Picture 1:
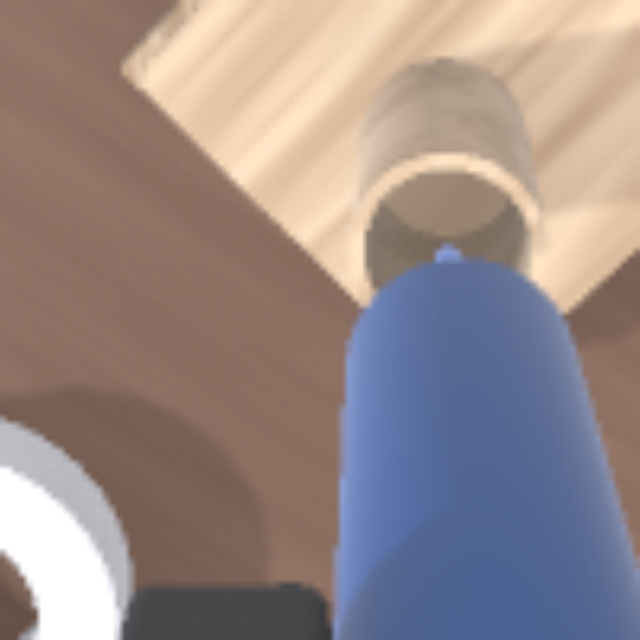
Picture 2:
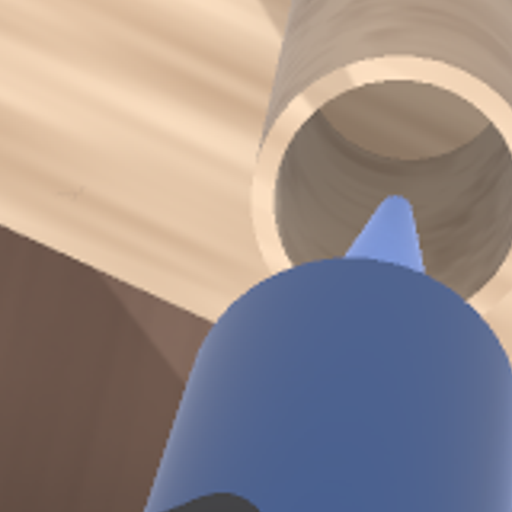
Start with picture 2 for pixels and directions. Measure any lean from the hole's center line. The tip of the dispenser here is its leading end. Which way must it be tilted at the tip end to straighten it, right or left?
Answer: left
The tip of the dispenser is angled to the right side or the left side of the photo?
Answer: It is angled to the right side.
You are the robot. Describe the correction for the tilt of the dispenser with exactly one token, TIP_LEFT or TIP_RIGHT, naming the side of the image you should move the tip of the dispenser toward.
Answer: TIP_LEFT
